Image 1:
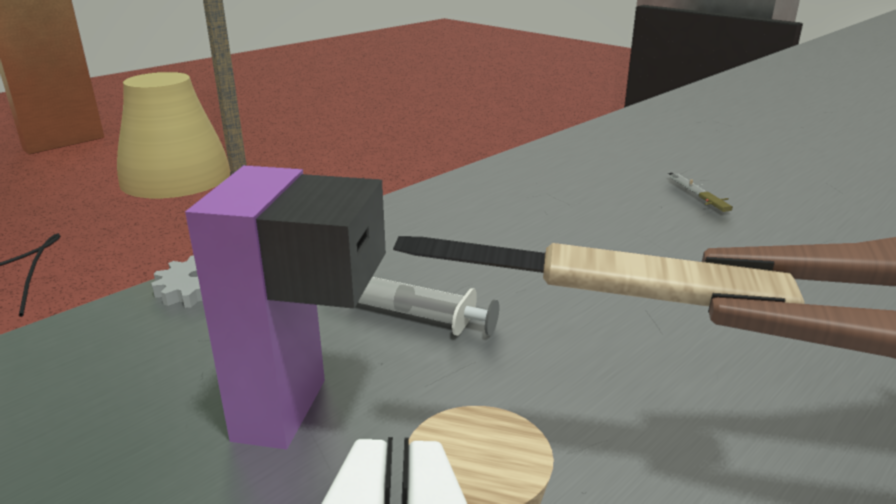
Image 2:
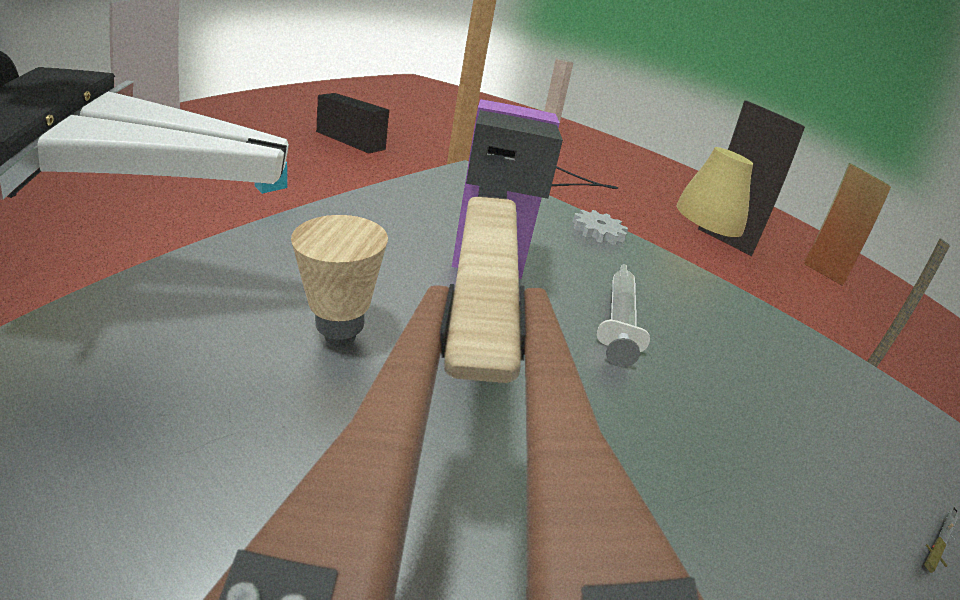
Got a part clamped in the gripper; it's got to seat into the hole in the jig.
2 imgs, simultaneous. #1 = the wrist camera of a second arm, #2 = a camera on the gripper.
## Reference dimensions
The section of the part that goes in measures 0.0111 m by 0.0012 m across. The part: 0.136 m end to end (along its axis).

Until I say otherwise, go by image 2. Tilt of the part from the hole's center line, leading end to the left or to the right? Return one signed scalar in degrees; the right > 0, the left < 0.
-1
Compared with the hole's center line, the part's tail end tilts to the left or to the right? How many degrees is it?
1° right
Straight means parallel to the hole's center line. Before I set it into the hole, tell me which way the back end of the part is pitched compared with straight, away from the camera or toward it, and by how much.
Away from the camera by 4°
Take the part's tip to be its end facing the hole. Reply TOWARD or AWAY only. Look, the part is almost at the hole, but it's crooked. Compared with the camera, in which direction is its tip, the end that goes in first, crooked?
TOWARD
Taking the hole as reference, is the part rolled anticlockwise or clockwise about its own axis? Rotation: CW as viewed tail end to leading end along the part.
anticlockwise
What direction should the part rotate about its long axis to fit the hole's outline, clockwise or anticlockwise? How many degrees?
5° clockwise
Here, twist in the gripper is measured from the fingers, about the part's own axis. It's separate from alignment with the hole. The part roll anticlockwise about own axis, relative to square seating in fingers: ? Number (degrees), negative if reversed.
-5
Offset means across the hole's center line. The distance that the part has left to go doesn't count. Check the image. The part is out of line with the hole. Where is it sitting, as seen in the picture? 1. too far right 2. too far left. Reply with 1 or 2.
2
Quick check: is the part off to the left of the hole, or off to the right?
It's off to the left.
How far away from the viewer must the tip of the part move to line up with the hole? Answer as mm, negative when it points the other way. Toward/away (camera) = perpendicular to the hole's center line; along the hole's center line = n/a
2.4
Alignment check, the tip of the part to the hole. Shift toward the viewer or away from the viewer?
away
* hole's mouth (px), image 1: (363, 240)
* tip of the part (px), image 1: (395, 242)
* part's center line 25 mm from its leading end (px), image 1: (465, 252)
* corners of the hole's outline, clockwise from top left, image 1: (368, 228), (368, 237), (357, 254), (357, 244)
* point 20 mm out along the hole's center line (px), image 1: (416, 245)
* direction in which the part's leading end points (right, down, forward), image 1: [-0.98, -0.13, 0.12]
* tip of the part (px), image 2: (494, 155)
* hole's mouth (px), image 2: (501, 152)
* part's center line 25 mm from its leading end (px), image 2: (493, 176)
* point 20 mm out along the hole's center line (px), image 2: (500, 165)
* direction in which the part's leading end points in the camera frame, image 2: [0.05, -0.62, 0.78]
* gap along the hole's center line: 13.1 mm
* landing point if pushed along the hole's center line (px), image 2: (495, 147)
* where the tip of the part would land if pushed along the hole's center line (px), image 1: (360, 240)
